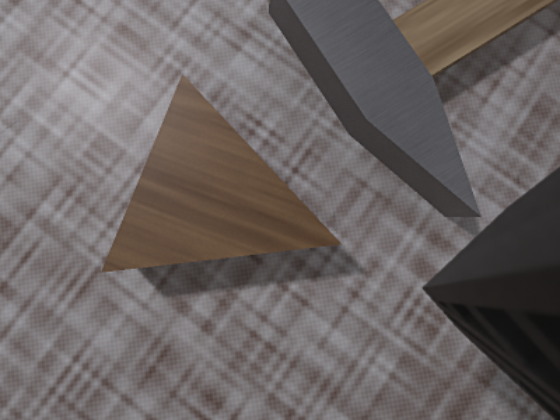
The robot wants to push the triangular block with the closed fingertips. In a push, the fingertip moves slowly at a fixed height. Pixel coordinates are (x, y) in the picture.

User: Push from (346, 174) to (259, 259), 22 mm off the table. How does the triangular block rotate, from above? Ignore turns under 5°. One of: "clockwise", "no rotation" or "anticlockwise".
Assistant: clockwise
